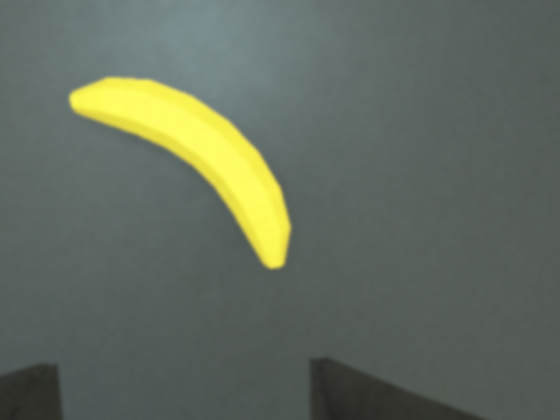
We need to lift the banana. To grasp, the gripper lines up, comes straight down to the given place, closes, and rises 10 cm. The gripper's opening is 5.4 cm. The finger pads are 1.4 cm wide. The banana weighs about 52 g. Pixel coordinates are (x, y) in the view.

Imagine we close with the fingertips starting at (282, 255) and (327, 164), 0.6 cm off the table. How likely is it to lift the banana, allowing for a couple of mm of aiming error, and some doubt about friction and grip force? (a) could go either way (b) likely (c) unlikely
c
